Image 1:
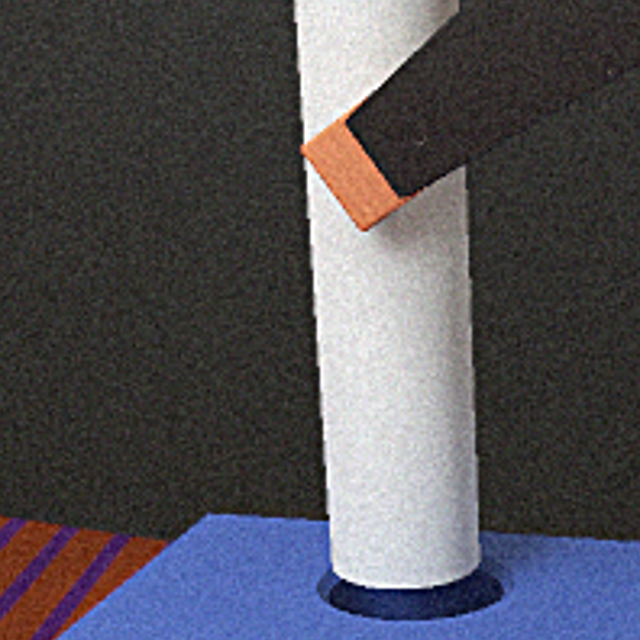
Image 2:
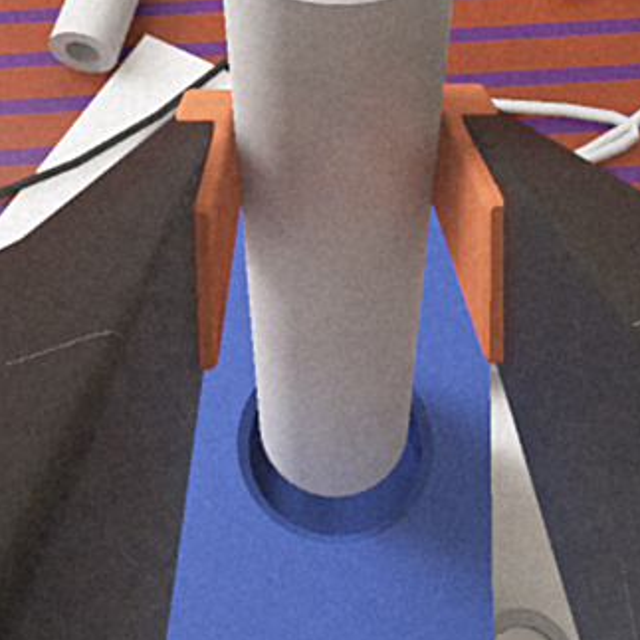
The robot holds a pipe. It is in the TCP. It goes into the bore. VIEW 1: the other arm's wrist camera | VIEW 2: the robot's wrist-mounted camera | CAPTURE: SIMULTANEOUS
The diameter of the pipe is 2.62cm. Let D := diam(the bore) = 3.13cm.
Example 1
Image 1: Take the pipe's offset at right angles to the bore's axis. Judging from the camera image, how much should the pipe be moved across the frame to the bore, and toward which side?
1.5 mm toward the right

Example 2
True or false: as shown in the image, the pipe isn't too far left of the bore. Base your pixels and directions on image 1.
False

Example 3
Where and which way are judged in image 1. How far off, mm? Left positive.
1.5 mm
